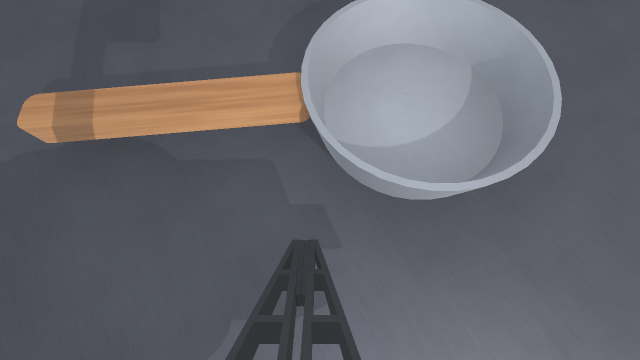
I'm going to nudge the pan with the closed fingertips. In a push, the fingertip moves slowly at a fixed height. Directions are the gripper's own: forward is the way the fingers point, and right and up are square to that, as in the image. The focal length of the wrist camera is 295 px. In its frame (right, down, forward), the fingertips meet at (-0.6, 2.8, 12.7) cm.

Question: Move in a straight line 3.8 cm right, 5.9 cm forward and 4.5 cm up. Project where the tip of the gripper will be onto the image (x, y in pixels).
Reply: (380, 102)

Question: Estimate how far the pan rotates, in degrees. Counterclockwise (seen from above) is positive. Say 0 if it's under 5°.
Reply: 0
